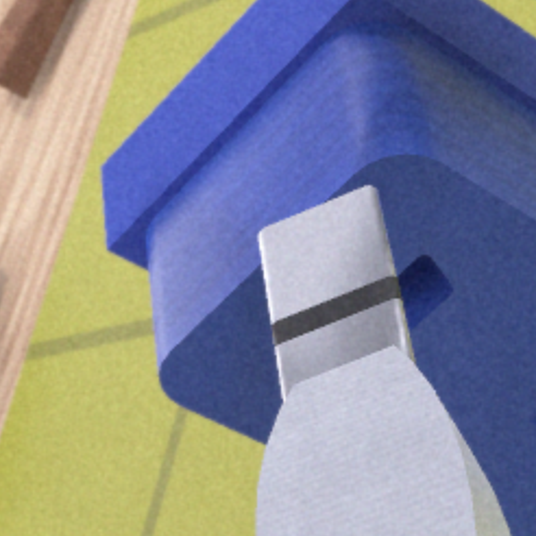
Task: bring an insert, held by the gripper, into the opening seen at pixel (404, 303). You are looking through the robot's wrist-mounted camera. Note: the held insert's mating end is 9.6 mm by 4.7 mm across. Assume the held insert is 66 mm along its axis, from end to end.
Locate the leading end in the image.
[327, 226]
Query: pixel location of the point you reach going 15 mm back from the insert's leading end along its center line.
[354, 372]
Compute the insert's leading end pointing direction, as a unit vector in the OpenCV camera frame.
[-0.17, -0.73, 0.66]
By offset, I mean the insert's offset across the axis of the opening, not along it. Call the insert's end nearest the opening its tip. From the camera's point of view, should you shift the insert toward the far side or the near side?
The far side
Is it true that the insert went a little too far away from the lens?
No
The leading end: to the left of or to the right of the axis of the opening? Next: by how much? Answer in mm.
Left, 4.7 mm
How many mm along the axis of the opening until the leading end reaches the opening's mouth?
2.9 mm
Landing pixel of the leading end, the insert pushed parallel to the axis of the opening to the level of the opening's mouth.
[322, 200]
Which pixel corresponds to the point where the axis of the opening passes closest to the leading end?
[410, 328]
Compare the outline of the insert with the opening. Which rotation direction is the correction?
Counterclockwise
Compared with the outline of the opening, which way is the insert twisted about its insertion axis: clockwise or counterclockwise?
It's twisted clockwise.
